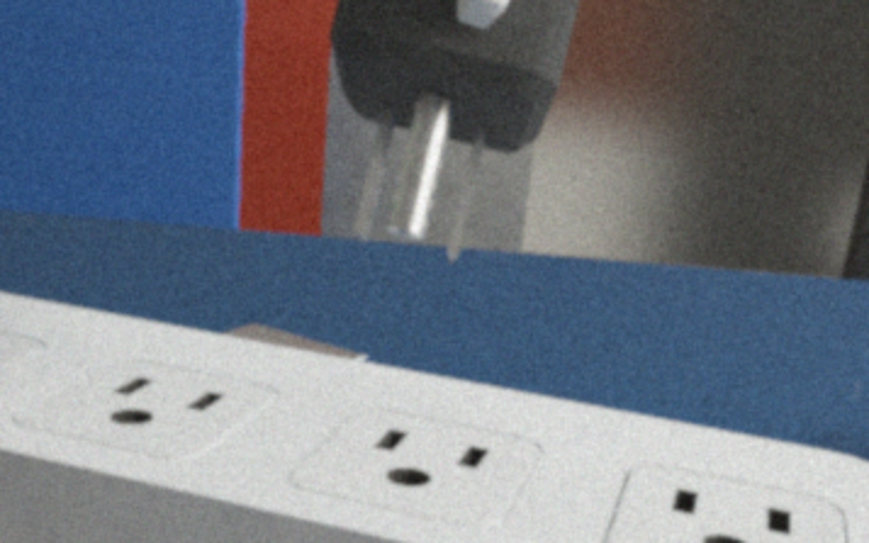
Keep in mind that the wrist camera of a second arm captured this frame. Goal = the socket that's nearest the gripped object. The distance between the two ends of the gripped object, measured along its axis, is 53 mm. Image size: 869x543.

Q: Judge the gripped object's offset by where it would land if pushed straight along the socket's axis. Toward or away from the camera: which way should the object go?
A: Away from the camera
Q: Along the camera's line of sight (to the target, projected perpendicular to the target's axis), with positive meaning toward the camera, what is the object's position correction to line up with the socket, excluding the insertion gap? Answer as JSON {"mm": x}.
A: {"mm": -2.8}
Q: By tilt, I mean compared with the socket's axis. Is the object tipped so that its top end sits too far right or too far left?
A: right
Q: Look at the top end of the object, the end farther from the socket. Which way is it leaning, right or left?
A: Right
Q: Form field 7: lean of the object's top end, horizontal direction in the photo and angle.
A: Right, 8°
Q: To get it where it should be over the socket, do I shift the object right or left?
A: right
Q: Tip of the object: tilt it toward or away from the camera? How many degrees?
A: Away, 22°
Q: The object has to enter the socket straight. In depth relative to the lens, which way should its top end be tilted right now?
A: Toward the lens
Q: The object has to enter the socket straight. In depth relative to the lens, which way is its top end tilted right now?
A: Away from the lens
